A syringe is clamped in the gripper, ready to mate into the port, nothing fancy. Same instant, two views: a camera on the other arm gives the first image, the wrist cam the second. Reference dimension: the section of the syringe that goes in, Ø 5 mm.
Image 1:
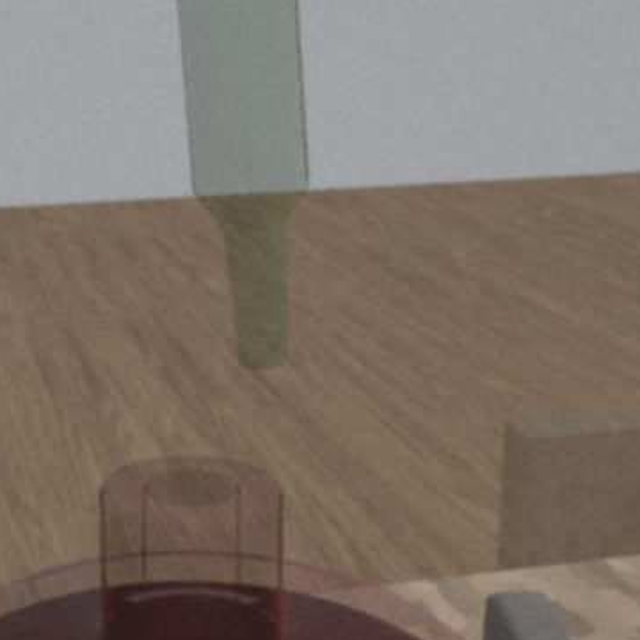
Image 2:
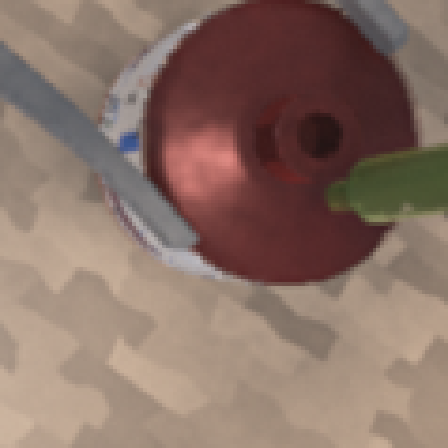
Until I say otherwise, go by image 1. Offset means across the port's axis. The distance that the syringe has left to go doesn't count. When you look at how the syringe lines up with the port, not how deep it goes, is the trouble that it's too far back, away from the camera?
Yes

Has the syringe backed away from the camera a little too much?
Yes

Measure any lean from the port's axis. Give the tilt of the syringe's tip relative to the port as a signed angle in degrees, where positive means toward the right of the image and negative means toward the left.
+5°
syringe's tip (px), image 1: (263, 362)
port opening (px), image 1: (191, 487)
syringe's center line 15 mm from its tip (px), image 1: (250, 179)
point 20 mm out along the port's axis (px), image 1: (190, 231)
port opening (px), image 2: (319, 135)
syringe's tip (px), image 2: (337, 196)
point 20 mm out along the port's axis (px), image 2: (364, 128)
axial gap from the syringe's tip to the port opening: 7.7 mm
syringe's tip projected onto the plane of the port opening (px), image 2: (321, 197)
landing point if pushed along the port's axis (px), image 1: (262, 452)

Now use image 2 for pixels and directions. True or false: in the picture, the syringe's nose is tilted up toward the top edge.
False

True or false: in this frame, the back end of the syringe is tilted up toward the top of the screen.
True
